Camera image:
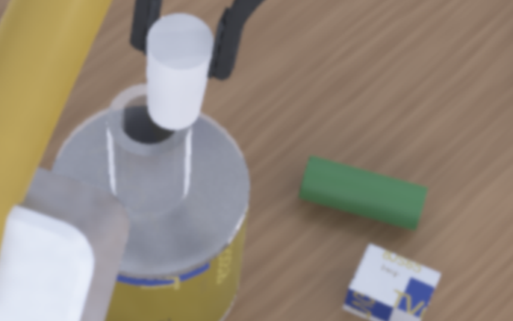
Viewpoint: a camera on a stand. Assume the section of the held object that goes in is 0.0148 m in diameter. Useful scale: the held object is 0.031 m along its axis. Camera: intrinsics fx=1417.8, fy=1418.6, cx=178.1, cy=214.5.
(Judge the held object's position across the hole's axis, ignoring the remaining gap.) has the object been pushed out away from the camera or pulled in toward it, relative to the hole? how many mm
pulled in toward the camera, 3 mm
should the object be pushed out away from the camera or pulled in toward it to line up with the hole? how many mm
pushed out away from the camera, 3 mm
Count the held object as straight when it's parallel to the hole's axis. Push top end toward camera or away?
away
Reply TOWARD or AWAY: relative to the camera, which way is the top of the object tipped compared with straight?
TOWARD
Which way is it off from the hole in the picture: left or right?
Right
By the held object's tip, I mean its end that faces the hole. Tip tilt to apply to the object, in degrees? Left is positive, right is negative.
-2.3°
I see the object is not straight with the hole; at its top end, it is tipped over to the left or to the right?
It is tipped to the right.
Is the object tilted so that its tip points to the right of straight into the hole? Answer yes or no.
no
